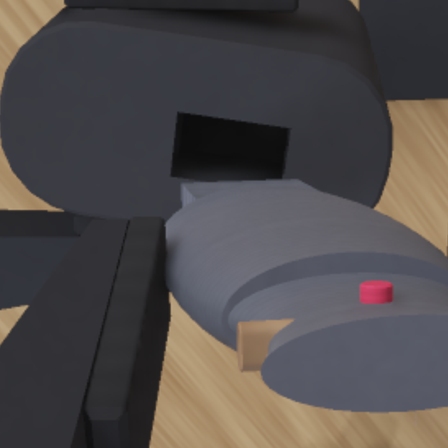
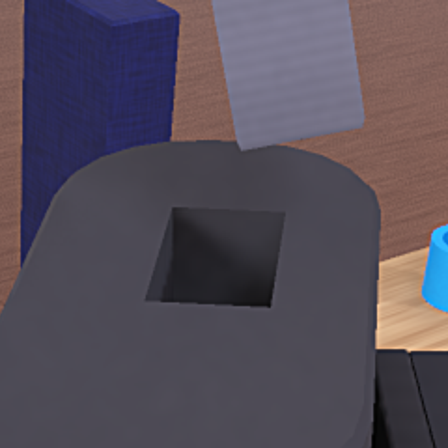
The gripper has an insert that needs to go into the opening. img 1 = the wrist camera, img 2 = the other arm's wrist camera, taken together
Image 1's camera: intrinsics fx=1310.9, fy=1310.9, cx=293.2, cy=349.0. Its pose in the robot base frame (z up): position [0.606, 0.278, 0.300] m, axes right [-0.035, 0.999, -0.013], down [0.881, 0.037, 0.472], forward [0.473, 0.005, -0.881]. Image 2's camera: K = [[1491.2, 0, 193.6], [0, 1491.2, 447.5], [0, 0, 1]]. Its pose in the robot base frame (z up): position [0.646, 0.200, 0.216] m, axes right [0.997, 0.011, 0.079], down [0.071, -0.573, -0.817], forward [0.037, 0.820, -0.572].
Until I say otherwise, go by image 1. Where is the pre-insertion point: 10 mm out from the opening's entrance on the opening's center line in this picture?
(224, 181)
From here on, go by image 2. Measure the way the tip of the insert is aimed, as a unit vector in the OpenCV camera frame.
[0.19, 0.89, 0.41]
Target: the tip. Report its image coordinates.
(294, 117)
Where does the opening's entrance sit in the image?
(218, 254)
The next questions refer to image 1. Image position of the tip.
(239, 214)
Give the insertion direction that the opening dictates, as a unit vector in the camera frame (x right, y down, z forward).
[0.01, -0.39, 0.92]
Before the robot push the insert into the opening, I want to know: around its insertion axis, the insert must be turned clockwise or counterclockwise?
Clockwise
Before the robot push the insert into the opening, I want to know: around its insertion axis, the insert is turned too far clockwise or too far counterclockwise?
Too far counterclockwise
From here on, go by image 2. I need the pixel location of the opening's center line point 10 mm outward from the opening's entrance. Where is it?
(219, 74)
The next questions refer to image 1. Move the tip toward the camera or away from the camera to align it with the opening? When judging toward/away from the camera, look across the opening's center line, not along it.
toward
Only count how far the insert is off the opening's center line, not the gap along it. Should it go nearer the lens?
Yes
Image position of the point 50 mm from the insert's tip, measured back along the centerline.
(358, 321)
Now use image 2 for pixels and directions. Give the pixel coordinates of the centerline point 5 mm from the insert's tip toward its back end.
(278, 19)
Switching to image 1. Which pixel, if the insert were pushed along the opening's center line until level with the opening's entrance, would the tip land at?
(243, 192)
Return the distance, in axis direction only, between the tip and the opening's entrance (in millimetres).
7.2 mm
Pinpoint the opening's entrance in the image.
(230, 152)
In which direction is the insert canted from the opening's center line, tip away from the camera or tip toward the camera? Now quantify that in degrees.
away, 12.1°
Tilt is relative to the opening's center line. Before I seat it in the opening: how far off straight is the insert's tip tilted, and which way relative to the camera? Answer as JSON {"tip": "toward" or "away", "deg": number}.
{"tip": "away", "deg": 12.1}
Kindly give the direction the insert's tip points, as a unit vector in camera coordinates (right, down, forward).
[-0.17, -0.22, 0.96]
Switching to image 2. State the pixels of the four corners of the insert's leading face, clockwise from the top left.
(234, 107), (341, 87), (362, 127), (241, 150)
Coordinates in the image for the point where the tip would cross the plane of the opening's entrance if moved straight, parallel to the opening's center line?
(290, 242)
